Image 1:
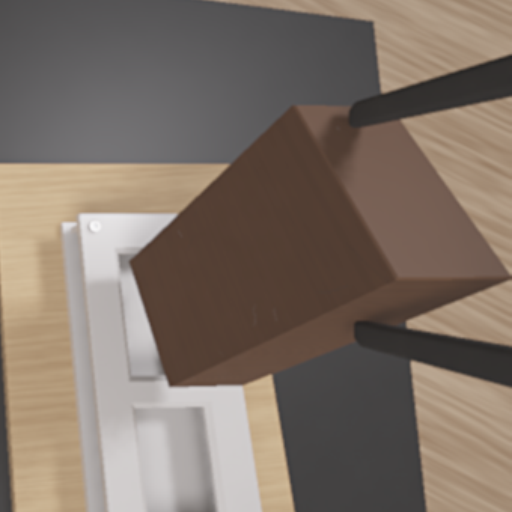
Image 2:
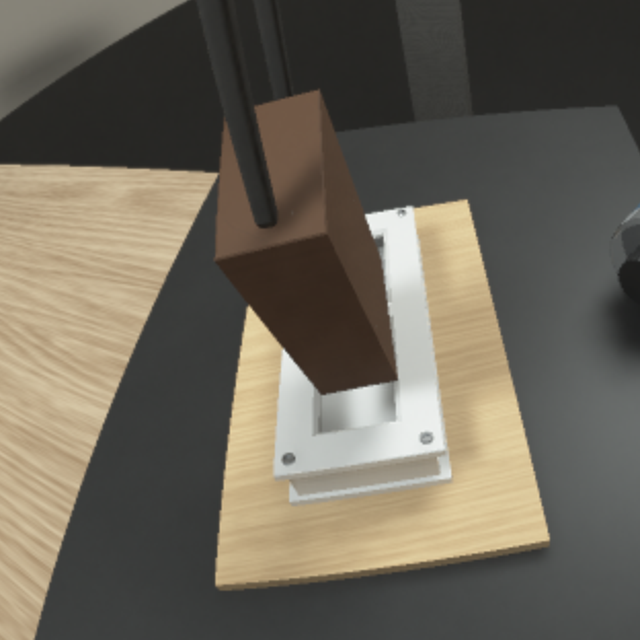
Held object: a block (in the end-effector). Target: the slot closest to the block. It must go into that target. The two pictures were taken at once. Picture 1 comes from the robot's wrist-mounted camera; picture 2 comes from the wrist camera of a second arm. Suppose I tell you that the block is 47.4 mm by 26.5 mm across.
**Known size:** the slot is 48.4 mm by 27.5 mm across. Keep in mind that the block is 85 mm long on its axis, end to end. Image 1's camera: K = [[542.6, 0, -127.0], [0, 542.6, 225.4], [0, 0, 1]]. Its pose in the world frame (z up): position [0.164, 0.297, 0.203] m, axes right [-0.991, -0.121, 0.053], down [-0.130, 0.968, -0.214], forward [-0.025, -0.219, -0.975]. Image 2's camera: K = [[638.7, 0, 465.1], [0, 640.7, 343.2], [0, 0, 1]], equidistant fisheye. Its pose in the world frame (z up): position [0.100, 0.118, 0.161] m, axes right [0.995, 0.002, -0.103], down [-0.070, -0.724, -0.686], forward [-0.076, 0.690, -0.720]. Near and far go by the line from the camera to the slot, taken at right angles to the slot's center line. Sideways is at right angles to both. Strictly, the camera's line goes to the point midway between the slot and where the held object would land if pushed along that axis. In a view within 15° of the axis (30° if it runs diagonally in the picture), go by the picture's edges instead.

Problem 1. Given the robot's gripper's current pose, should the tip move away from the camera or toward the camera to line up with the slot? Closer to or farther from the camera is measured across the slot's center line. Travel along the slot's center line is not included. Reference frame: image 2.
toward
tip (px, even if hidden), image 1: (181, 320)
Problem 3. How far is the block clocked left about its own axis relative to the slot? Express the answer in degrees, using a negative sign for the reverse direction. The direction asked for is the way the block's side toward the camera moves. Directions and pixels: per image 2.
0
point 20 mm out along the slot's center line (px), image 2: (342, 333)
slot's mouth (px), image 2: (355, 372)
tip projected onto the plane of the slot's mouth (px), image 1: (152, 322)
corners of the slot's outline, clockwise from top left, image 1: (119, 252), (185, 251), (202, 375), (133, 376)
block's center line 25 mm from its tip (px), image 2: (333, 290)
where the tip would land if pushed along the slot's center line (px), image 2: (364, 362)
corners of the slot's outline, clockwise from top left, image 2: (320, 332), (388, 320), (396, 418), (317, 430)
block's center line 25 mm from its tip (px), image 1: (225, 292)
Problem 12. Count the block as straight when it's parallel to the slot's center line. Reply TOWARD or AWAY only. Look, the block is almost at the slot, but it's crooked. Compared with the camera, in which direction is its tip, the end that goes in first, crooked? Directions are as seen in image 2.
AWAY
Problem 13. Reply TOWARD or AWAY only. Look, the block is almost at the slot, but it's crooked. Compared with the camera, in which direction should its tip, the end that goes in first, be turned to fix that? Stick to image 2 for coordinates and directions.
TOWARD
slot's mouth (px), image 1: (160, 312)
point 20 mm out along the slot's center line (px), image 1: (191, 309)
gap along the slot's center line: 19.1 mm
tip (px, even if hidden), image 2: (352, 325)
